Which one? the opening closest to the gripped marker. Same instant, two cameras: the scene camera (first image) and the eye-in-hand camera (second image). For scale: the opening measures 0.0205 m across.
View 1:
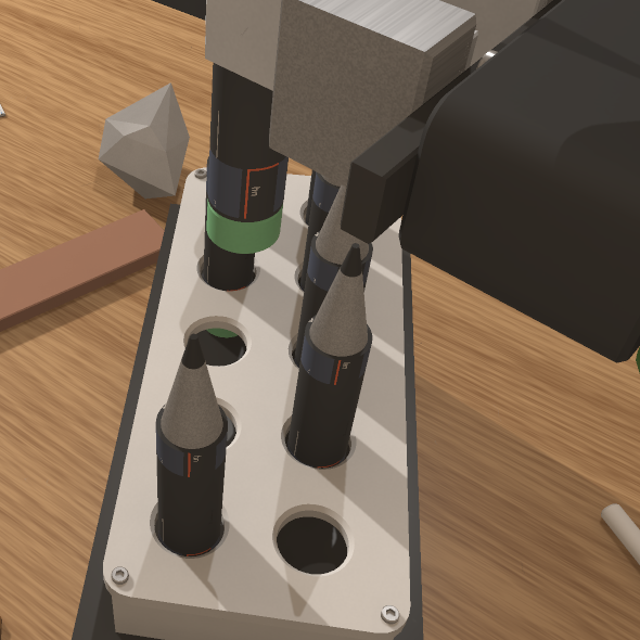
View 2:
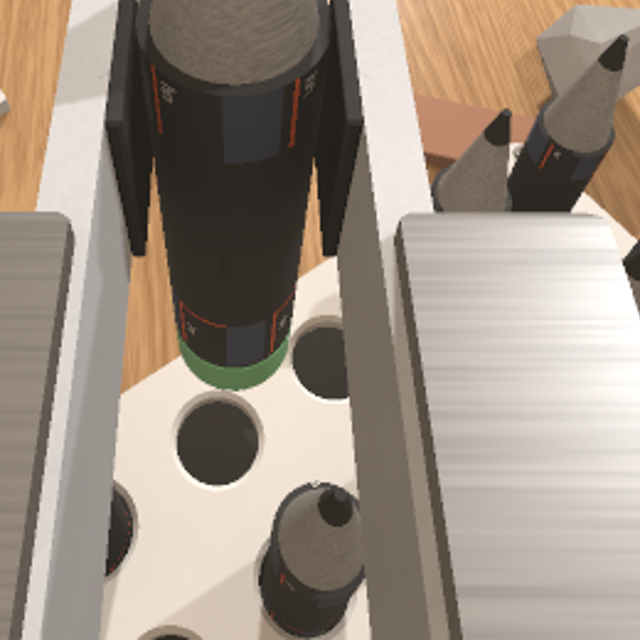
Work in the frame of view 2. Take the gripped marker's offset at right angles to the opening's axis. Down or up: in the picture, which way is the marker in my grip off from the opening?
down

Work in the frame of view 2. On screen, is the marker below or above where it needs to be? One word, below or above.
below

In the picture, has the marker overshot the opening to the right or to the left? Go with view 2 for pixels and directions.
It has overshot to the right.

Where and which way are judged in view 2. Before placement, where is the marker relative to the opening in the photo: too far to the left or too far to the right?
It's too far to the right.
